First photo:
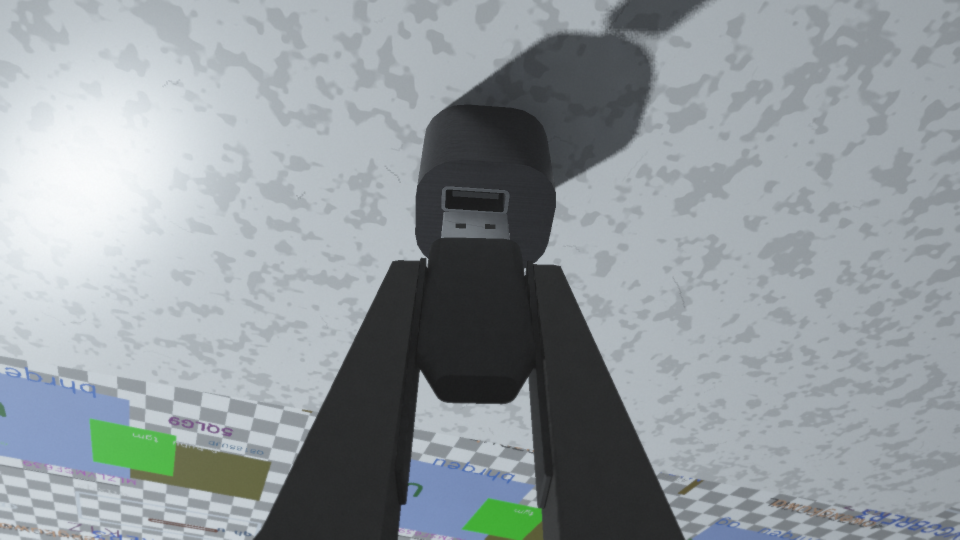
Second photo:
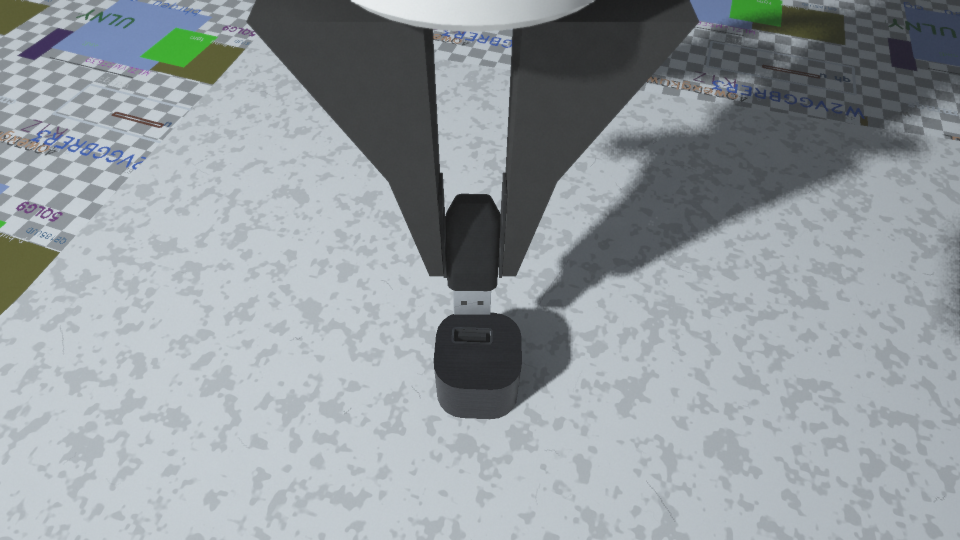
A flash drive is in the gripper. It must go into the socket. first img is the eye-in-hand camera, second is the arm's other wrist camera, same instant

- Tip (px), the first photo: [475, 222]
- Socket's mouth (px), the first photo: [475, 200]
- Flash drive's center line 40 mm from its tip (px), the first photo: [476, 363]
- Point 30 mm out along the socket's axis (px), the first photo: [473, 305]
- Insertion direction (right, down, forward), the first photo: [0.01, -0.67, 0.75]
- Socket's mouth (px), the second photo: [472, 335]
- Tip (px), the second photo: [472, 310]
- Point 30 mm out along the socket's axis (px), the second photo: [471, 284]
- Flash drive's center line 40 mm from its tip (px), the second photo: [473, 212]
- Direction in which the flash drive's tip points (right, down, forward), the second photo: [-0.01, 0.75, 0.66]
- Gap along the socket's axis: 11 mm
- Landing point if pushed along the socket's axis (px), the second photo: [472, 328]
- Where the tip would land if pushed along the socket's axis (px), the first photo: [475, 188]

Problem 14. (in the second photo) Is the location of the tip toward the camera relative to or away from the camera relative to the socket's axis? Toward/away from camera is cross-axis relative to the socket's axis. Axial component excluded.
Away

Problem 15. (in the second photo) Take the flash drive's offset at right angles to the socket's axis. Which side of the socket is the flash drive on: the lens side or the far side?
the far side

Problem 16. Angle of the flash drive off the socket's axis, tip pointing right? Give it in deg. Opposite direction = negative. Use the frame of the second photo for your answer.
-1

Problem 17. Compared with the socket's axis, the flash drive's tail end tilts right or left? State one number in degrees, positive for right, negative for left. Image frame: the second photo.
+1

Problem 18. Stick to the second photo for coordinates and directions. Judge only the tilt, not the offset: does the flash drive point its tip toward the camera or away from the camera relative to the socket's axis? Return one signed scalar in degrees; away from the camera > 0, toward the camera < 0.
-11

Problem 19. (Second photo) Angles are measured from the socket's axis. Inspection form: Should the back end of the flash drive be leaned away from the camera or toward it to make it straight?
The back end should be leaned 11° toward the camera.

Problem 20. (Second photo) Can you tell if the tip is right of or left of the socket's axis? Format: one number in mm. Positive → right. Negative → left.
0
